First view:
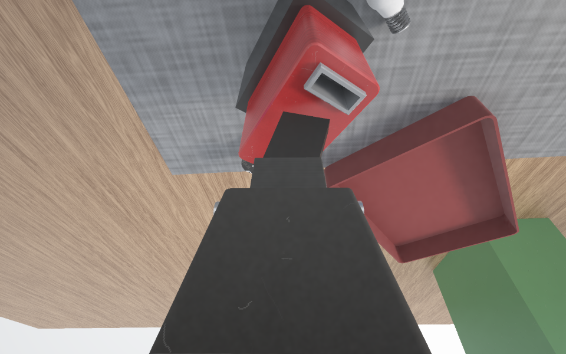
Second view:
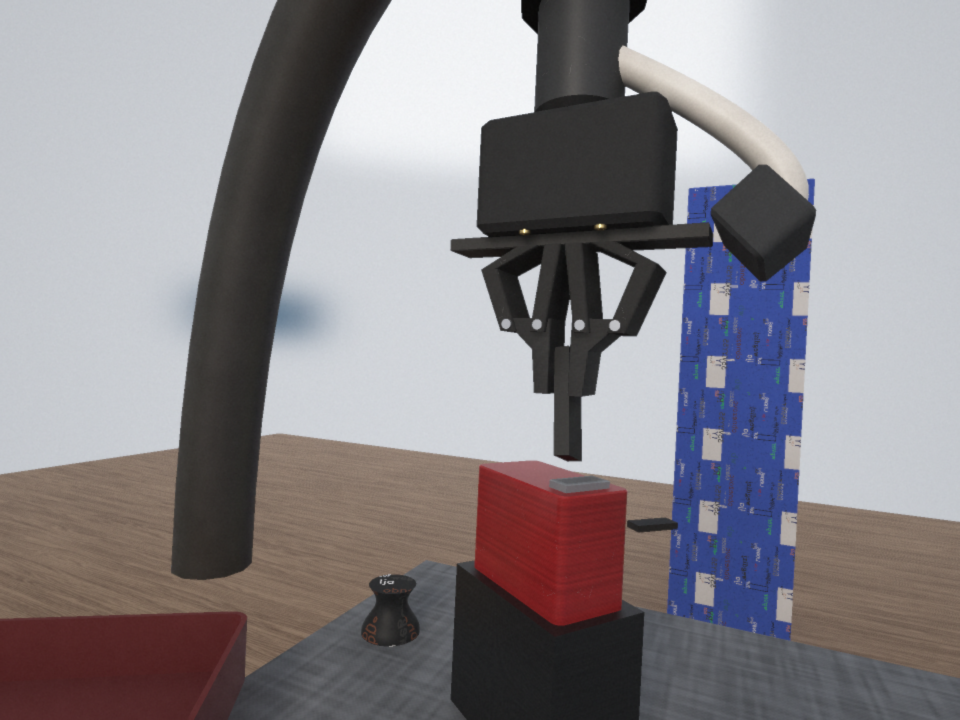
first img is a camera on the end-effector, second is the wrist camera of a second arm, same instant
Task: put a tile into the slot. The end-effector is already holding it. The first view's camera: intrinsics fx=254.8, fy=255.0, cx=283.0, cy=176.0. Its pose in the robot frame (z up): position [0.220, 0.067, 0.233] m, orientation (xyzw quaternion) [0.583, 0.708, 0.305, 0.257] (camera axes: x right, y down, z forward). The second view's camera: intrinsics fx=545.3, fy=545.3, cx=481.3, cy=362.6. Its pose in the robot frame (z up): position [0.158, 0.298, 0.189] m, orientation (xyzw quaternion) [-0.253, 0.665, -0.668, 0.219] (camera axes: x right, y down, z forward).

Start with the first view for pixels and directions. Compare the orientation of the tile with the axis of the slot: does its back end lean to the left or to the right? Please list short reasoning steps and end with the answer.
Leading end at (306, 121)
10 mm back along its center line: (299, 138)
If it were straight, that would be at (307, 136)
The difference has a component of 7.9 px to the left
At about 2.6 px/mm, that's 7.9 / 2.6 = 3.0 mm
Its back end leans asin(3.0 / 10) = 17° that way, so its leading end points to the right
So: Left
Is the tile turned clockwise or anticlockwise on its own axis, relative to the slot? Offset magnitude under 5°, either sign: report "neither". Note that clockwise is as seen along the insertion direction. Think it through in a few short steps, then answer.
Across its leading end, its midline runs from (283, 117) to (329, 125)
Matched to the slot, that would run from (286, 108) to (324, 133)
So it's rolled about 32° anticlockwise
So: Anticlockwise
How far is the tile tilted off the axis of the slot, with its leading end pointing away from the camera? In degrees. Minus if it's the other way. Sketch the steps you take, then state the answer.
Leading end at (306, 121)
10 mm back along its center line: (299, 138)
If it were straight, that would be at (307, 136)
The difference has a component of 1.4 px further from the camera
At about 2.06 px/mm, that's 1.4 / 2.06 = 0.7 mm
Its back end leans asin(0.7 / 10) = 4° that way, so its leading end points nearer to the camera
So: -4
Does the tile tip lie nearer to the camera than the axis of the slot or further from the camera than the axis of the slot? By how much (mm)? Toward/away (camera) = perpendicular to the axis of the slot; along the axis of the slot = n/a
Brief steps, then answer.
The first view: leading end at (306, 121), slot at (335, 92)
The second view: leading end at (568, 458), slot at (579, 479)
Let g be the gap along the axis, d the offset away from the first view's camera, and s the offset to the right in the first view
s ≈ -13.6 mm
In the first view it looks 7.0 mm out along the axis: 0.51 g + 0.85 d + 0.11 s = 7.0
In the second view it looks 8.7 mm out along the axis: 0.98 g + 0.01 d - 0.21 s = 8.7
Solving: g = 5.9 mm, d = 6.5 mm
So: Further, 6.5 mm
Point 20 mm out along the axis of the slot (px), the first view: (343, 122)
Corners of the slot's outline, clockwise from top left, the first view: (321, 72), (360, 97), (348, 110), (310, 88)
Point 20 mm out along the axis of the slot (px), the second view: (582, 431)
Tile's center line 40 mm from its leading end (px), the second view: (568, 371)
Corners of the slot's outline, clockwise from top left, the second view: (555, 479), (591, 476), (603, 480), (567, 483)
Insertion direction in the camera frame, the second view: [-0.05, 1.00, 0.01]
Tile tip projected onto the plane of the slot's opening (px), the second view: (567, 472)
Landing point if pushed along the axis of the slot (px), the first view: (305, 113)
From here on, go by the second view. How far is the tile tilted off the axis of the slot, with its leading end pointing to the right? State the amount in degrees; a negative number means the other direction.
3
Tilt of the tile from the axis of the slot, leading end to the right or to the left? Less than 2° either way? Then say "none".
Right
